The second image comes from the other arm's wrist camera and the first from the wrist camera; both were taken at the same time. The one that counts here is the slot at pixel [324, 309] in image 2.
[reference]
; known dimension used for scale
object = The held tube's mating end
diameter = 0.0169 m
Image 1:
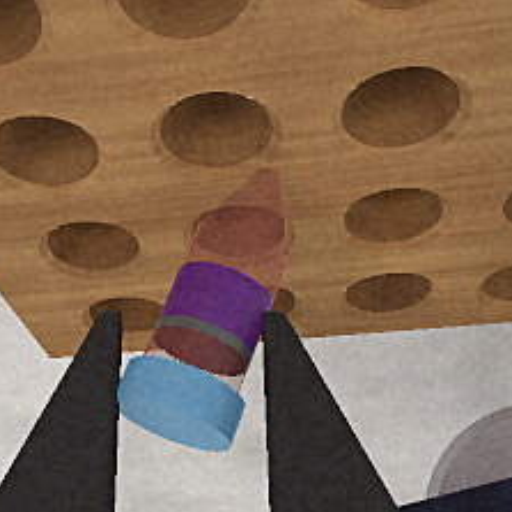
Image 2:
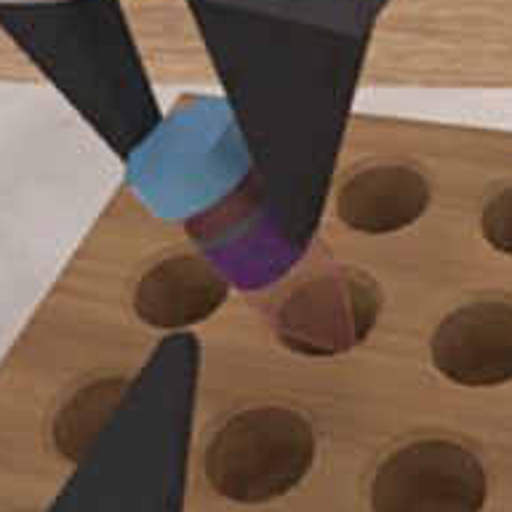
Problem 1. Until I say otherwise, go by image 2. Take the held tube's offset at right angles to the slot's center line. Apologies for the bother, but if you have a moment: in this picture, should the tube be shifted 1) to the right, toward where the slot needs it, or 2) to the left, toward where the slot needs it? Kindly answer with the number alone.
2
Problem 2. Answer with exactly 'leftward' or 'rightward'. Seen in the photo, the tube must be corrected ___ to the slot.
leftward
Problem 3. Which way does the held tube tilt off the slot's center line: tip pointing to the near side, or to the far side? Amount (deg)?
12.3° to the near side
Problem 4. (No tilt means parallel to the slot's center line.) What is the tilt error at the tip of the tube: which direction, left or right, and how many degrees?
Right, 17.1°
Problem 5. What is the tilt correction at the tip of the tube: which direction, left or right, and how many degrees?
Left, 17.1°
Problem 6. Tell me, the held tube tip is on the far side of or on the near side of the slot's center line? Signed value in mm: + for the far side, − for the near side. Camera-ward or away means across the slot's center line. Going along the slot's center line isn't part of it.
-12
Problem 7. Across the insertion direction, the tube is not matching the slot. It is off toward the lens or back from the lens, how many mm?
Toward the lens, 12 mm.
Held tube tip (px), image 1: (270, 175)
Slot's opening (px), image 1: (216, 139)
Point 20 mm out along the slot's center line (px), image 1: (218, 234)
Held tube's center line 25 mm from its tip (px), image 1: (223, 291)
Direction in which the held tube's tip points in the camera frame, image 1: [0.35, -0.86, 0.37]
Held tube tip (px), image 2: (346, 344)
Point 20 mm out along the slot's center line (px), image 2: (299, 237)
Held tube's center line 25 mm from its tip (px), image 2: (268, 251)
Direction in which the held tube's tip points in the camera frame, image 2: [0.46, 0.62, 0.63]
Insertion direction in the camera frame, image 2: [0.13, 0.61, 0.78]
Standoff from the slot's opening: 3 mm
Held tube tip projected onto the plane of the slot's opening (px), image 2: (349, 352)
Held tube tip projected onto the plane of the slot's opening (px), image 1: (269, 164)
